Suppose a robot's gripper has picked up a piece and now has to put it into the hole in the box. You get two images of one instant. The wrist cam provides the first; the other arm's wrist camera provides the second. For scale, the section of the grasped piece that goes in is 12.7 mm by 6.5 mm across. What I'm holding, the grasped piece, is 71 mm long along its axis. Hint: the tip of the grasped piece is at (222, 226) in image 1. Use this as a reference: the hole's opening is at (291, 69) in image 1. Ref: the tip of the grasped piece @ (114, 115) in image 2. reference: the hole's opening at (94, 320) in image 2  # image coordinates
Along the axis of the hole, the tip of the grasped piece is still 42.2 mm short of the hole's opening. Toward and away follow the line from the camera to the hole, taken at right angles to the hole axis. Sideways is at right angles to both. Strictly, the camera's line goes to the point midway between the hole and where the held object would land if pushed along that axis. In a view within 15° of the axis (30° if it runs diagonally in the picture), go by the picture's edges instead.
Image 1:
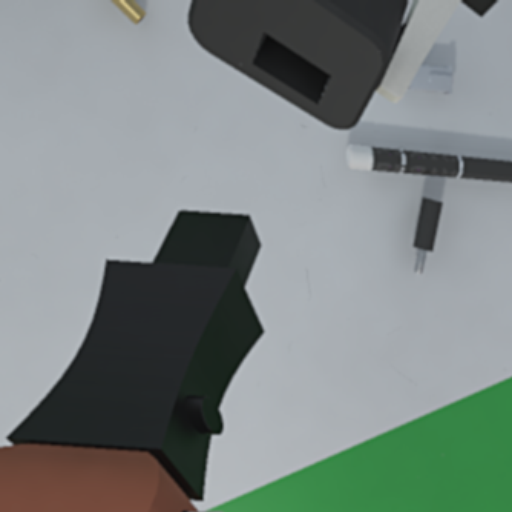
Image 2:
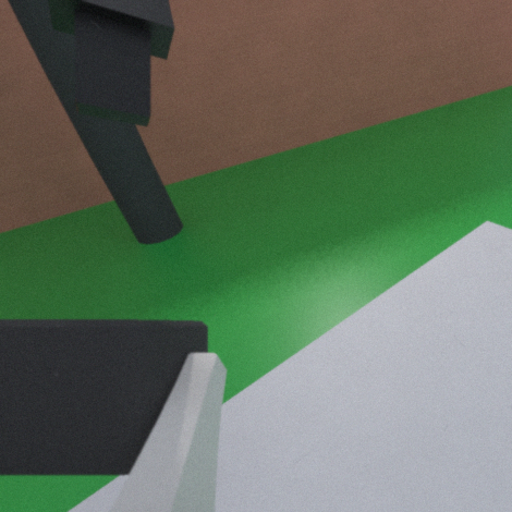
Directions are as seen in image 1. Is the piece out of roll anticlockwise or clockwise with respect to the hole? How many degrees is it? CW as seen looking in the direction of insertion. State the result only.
34 degrees anticlockwise
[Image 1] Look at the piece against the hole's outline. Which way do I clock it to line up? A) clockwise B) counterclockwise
A
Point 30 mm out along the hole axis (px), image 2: (94, 165)
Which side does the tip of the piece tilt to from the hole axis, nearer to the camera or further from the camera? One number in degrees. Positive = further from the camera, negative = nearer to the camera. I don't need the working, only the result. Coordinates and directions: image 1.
0
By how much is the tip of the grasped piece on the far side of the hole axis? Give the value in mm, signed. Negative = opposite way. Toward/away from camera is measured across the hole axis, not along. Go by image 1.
6.0
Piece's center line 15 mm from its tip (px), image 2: (113, 42)
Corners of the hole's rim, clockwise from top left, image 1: (263, 31), (331, 76), (317, 104), (251, 63)
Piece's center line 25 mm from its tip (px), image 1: (174, 330)
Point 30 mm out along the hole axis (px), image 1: (250, 161)
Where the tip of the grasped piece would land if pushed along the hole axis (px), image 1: (282, 92)
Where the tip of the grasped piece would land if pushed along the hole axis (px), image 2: (114, 320)
